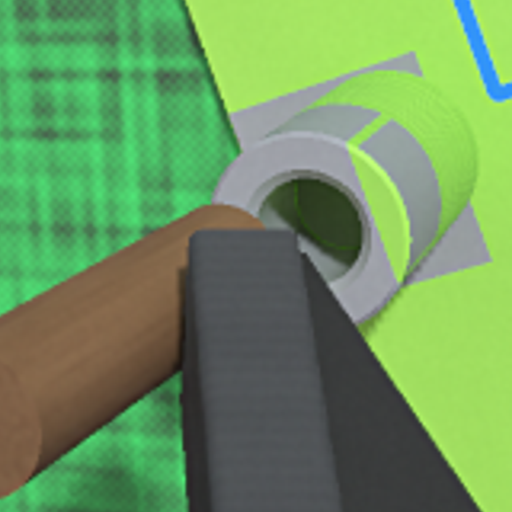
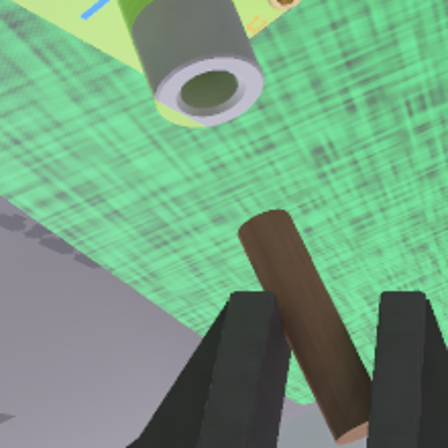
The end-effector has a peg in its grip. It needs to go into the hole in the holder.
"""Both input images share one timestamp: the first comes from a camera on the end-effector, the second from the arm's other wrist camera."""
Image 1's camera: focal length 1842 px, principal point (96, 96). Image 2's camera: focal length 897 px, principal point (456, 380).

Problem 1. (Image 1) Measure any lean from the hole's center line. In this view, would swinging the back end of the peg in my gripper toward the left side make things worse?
Yes
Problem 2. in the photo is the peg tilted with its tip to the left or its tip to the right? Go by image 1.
right
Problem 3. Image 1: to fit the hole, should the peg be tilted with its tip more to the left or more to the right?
left
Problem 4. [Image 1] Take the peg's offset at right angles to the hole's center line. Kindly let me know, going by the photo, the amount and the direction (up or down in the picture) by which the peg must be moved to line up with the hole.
Down, 3.5 mm
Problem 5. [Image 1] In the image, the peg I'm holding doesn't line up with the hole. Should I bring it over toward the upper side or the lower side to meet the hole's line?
lower
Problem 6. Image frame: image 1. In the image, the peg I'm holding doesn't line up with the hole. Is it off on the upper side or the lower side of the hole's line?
upper
